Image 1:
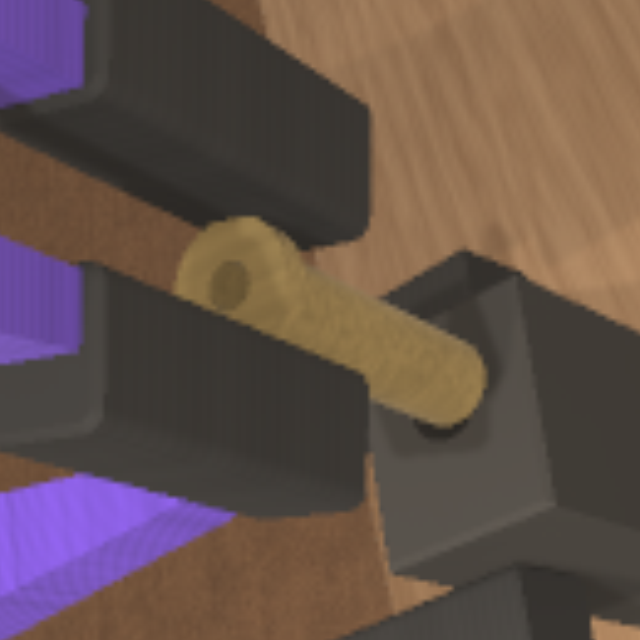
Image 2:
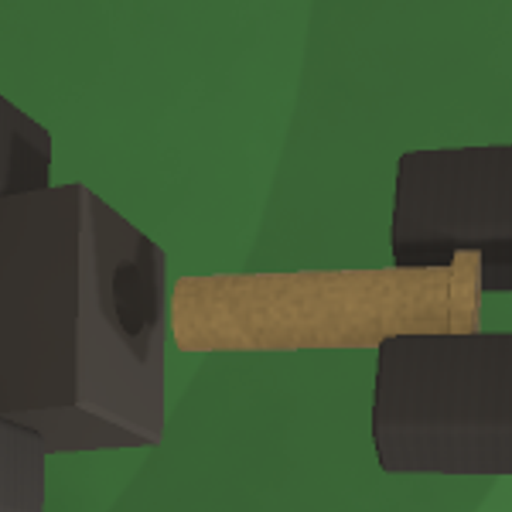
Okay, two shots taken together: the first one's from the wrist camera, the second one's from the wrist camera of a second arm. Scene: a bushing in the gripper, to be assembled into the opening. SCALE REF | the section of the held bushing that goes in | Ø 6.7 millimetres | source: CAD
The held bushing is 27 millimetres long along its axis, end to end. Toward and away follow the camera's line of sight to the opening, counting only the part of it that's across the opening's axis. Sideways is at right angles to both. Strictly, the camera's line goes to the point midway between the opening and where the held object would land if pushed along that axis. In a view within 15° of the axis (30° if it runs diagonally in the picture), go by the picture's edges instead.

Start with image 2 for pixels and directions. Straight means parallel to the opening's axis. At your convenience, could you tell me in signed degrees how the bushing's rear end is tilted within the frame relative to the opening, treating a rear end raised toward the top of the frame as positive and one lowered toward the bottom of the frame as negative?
-5°
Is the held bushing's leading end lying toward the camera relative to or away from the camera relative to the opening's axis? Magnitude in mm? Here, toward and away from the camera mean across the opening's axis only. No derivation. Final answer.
2.9 mm away
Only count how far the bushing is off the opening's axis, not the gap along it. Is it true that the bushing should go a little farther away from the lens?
No
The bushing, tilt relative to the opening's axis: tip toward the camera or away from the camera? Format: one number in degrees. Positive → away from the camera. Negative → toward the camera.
-6
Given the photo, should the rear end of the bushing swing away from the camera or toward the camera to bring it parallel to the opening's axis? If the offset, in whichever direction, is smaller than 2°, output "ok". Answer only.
Toward
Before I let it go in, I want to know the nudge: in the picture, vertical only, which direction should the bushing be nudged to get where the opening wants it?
Up
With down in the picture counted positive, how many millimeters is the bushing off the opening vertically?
2.1 mm
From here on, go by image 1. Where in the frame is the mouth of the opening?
(443, 398)
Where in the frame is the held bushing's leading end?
(447, 382)
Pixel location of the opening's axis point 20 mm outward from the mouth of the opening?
(266, 335)
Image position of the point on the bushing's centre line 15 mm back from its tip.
(336, 333)
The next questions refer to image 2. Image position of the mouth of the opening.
(129, 297)
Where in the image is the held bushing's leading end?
(182, 314)
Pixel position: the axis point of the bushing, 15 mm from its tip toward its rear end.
(341, 309)
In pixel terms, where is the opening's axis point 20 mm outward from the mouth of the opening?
(338, 269)
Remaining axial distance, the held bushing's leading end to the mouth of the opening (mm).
3.9 mm
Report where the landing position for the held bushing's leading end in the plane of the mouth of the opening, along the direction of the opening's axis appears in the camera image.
(145, 319)
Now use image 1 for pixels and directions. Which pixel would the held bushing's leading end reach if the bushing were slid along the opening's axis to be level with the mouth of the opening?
(478, 394)
